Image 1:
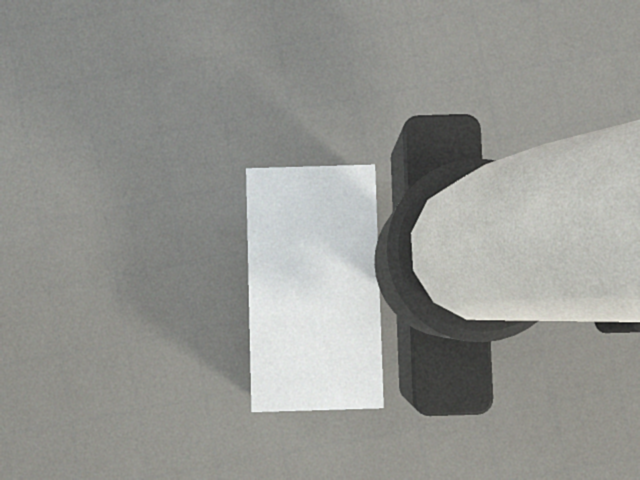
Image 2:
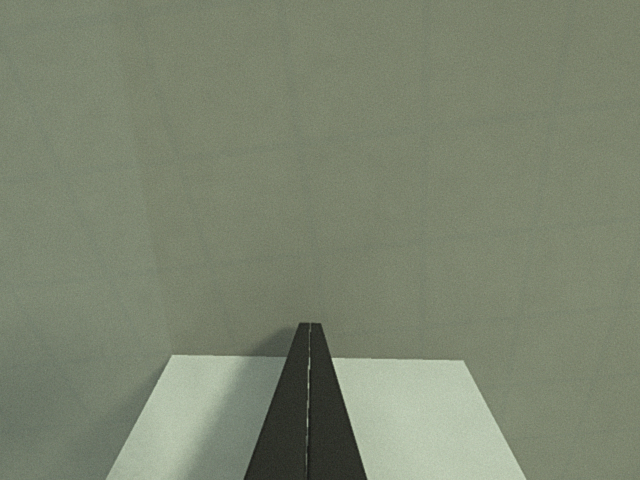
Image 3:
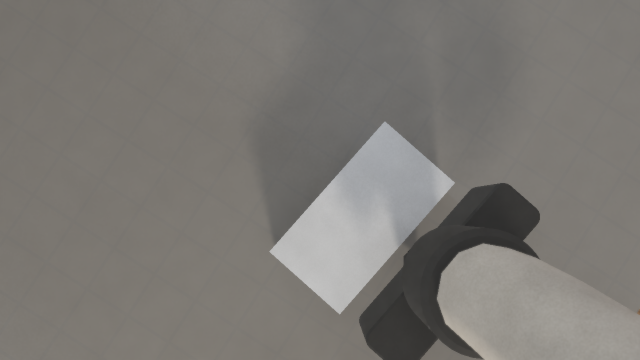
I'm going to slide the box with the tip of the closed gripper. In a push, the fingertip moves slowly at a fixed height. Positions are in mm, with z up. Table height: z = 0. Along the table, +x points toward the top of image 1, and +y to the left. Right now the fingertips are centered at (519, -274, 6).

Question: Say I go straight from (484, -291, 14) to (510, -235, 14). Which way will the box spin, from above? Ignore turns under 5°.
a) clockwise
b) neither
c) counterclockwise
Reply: b
